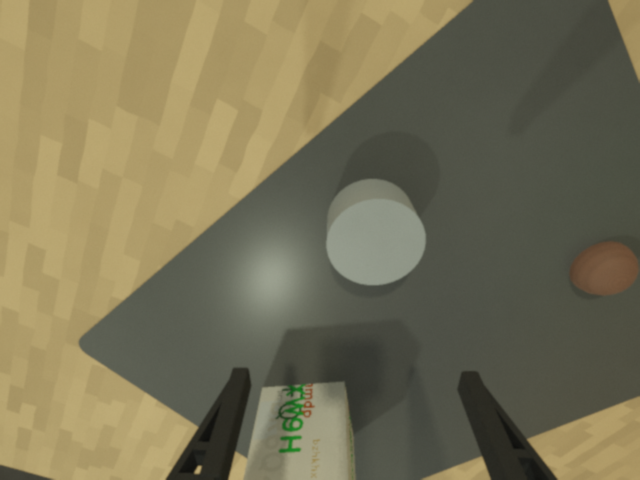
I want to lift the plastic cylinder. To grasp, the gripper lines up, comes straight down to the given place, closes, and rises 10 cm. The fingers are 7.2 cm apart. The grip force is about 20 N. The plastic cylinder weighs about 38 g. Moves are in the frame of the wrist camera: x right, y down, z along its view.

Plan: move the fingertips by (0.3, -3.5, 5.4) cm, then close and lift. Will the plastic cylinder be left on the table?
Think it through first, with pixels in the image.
Open fingertips: (277, 264) and (420, 265)
Their height above the table: 1.8 cm
Way in: clear.
The fingers overlap it by 0.9 cm from their tips.
They only catch its edge, so the first finger pushes it aside.
Answer: Yes

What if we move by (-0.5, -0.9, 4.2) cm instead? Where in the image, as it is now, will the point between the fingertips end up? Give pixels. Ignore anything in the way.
(334, 322)

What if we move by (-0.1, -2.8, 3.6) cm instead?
(343, 283)
